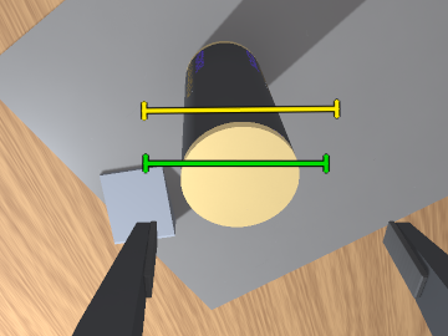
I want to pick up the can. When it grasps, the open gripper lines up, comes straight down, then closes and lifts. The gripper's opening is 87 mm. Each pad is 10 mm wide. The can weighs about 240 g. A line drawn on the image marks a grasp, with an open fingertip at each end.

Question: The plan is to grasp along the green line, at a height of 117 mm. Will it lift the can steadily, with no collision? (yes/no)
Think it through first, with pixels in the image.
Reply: Open fingertips: [145, 163] and [326, 163]
Way in: clear.
The fingers overlap it by 17 mm from their tips.
Width at the pads: 52 mm
Once gripped, the pads press on it head-on.
Weight: about 240 g
Center of mass: [229, 118], 1 mm horizontally from the middle of where it's gripped
The pads can hold that.
Answer: yes
